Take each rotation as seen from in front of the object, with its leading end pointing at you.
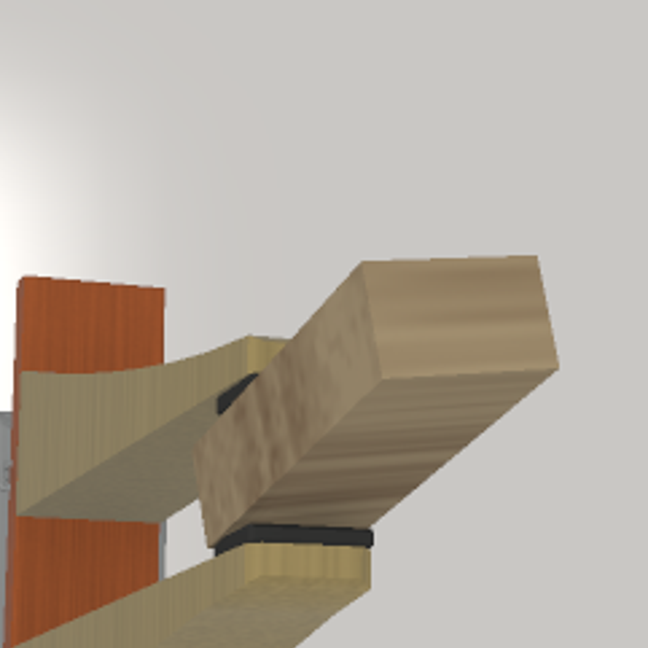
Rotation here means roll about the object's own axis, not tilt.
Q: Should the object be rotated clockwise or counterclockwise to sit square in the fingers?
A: clockwise
